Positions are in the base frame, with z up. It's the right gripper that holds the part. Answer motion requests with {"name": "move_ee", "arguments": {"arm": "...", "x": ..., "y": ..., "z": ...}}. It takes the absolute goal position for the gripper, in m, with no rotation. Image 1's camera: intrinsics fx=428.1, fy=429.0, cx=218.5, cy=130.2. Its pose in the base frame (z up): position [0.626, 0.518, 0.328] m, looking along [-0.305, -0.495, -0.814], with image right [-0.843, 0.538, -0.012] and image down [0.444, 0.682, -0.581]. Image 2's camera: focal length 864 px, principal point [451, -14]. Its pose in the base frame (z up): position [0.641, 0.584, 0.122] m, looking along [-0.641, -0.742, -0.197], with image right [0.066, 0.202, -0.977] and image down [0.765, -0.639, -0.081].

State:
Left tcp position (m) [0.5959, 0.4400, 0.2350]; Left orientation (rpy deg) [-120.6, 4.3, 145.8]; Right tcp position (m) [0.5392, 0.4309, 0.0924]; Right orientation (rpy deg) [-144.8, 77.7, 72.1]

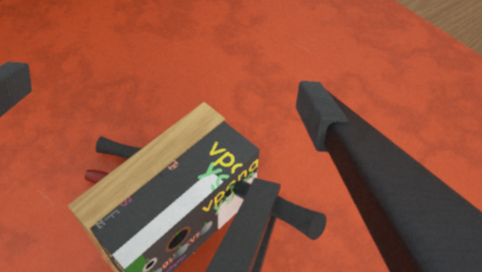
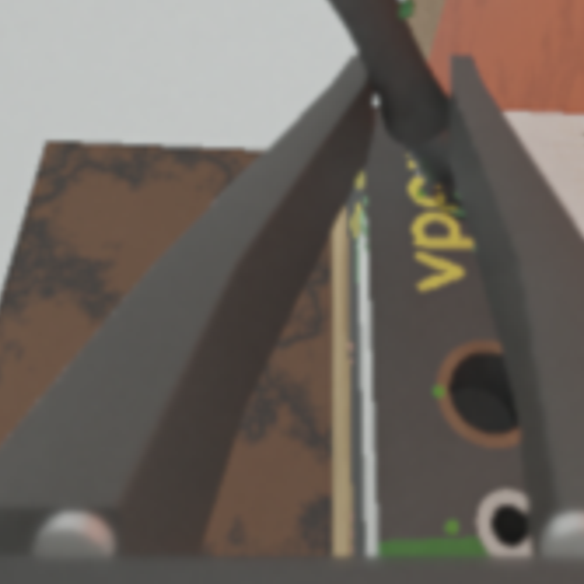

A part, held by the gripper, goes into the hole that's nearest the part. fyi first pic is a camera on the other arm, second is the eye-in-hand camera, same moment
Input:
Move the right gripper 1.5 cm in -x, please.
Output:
{"name": "move_ee", "arguments": {"arm": "right", "x": 0.5242, "y": 0.4309, "z": 0.0924}}
